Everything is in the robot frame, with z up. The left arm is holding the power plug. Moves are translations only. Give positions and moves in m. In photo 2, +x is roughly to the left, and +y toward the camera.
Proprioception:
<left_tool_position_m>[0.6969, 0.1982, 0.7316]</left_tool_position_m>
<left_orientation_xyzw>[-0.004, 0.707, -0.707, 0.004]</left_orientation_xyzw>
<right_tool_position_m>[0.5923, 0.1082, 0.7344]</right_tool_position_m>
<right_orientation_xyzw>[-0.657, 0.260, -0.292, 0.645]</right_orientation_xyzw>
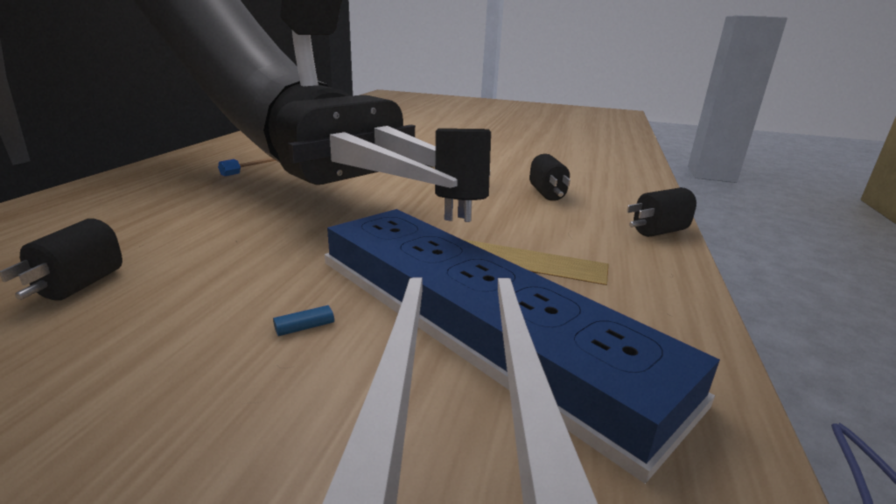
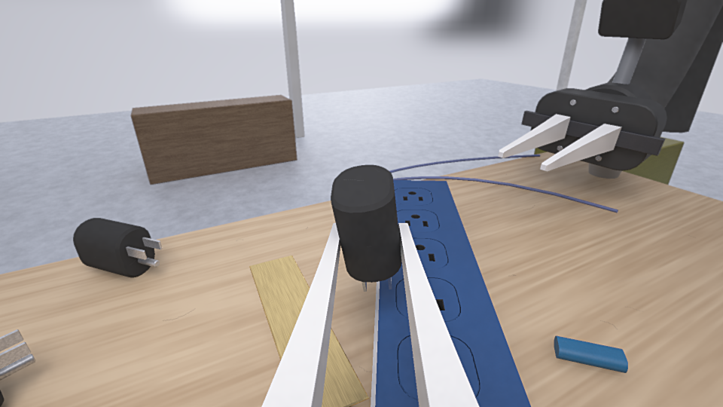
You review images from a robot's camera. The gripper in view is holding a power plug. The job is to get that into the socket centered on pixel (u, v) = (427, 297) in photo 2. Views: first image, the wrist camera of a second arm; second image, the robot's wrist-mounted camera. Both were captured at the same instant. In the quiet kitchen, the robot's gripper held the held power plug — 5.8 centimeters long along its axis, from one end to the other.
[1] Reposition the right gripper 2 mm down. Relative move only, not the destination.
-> [0.0000, 0.0000, -0.0020]
